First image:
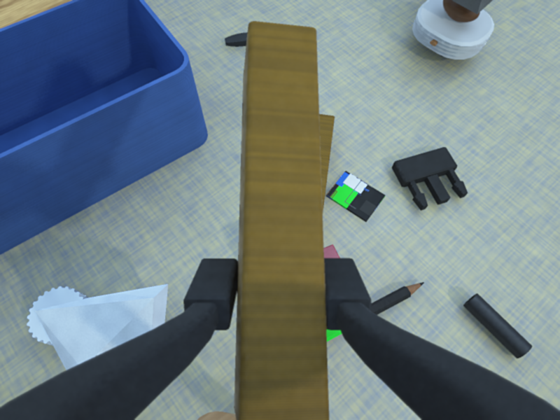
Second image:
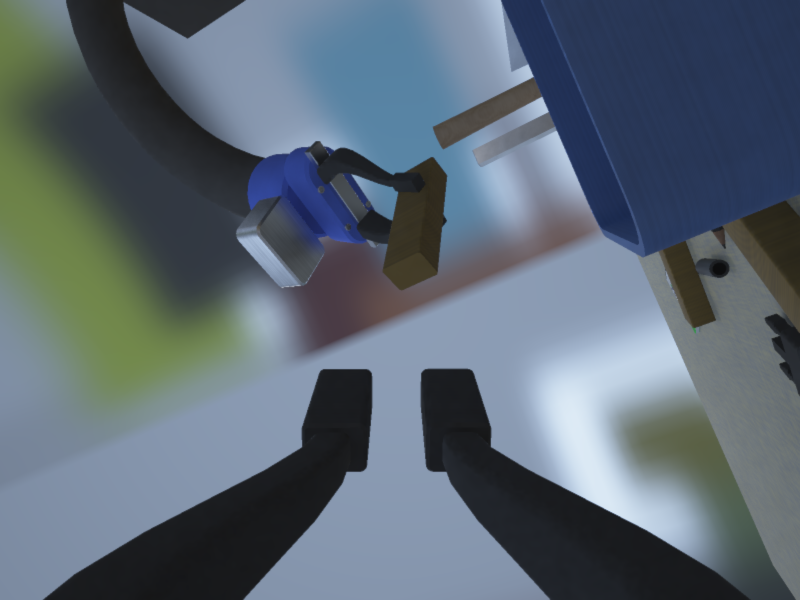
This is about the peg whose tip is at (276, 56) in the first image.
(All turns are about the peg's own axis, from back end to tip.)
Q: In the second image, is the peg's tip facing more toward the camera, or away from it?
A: toward
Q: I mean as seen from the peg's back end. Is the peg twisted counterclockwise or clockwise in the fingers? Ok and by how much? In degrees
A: clockwise, 8°
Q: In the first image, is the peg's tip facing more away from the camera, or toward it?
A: away
